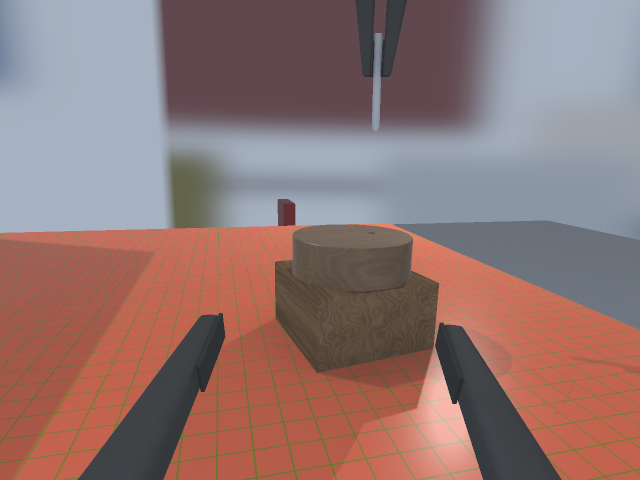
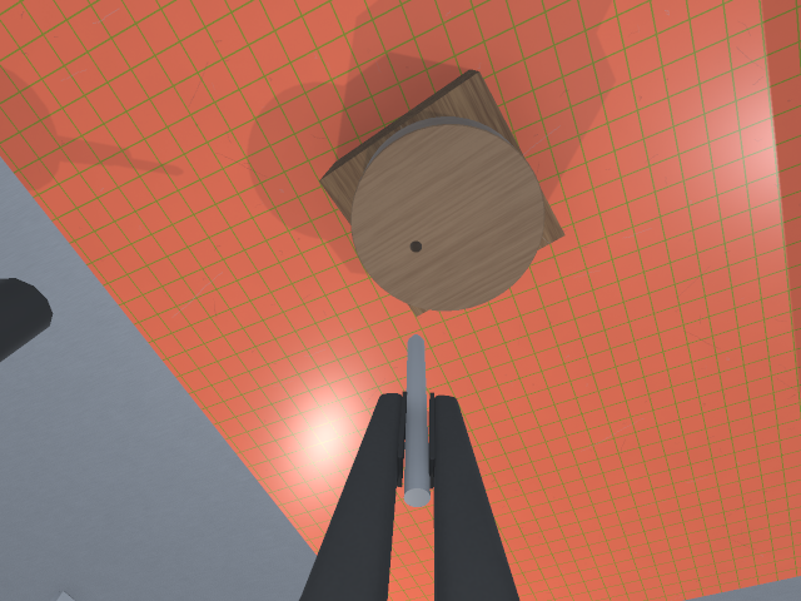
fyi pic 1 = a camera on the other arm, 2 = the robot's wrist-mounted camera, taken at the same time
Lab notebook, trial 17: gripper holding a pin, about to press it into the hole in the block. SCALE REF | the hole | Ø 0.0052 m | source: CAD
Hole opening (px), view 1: (371, 233)
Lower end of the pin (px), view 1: (375, 131)
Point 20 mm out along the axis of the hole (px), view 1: (373, 204)
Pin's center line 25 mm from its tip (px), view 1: (376, 90)
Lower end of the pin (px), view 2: (415, 337)
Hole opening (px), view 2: (415, 246)
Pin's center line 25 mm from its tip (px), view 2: (416, 388)
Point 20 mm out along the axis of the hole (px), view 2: (415, 265)
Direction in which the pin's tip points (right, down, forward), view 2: [0.01, -0.44, 0.90]
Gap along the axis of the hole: 67.7 mm
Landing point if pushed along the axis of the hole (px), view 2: (417, 254)
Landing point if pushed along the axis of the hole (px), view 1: (370, 232)

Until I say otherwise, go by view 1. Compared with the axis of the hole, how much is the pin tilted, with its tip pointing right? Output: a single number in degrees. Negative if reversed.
1

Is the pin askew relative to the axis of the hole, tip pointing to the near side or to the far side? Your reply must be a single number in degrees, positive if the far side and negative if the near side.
1

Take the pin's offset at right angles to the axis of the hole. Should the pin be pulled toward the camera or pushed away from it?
pulled

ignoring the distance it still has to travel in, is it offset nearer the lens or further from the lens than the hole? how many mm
further from the lens, 3.5 mm
